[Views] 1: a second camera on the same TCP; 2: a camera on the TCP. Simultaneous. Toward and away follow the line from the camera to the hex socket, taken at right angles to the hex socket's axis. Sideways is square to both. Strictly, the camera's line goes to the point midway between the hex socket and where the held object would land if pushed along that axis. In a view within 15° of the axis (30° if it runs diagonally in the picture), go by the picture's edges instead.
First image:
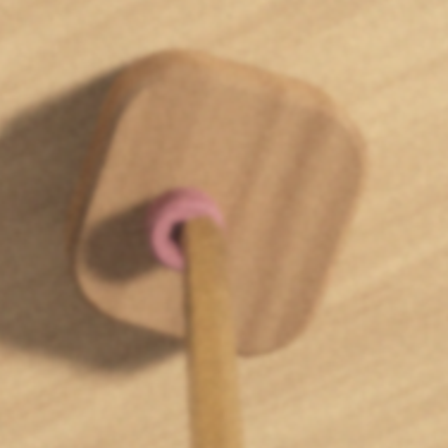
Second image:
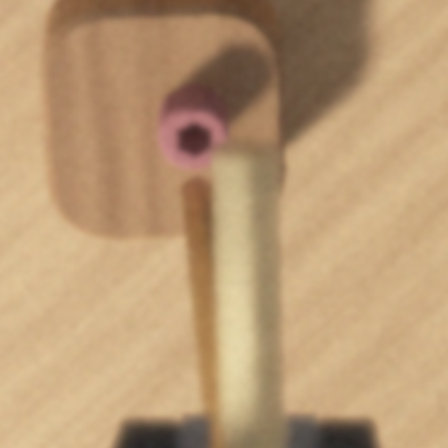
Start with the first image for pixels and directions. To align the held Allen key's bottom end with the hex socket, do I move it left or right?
Left
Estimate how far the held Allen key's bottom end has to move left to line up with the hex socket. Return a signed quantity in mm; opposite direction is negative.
1.2
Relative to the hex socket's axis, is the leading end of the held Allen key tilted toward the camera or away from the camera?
Toward
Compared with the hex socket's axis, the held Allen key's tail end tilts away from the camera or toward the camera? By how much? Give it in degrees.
Away, 6.7°
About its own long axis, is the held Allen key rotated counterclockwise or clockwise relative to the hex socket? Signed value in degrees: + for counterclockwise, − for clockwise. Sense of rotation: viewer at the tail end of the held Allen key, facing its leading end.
0.0
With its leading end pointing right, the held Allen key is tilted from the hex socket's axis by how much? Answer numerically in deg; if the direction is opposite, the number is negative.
6.1
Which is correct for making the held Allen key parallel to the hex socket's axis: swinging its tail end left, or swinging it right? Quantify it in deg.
Right, 6.1°
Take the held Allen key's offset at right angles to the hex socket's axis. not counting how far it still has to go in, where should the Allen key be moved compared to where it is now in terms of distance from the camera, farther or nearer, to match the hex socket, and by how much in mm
farther, 1.7 mm
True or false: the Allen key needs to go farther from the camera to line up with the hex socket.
True
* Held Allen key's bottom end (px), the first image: [202, 231]
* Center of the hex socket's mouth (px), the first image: [187, 237]
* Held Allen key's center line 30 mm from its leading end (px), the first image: [214, 421]
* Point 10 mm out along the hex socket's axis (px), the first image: [199, 272]
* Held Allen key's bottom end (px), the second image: [197, 193]
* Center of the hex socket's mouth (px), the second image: [194, 139]
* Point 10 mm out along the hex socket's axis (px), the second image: [197, 194]
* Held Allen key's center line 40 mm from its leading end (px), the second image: [221, 386]
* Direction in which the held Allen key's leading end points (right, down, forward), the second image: [-0.11, -0.22, 0.97]
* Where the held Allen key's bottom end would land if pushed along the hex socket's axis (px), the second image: [195, 161]
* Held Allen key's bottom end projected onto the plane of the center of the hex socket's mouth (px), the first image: [195, 212]
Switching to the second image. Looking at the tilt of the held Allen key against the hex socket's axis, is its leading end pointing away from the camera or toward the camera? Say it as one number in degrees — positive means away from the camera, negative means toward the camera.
9.0
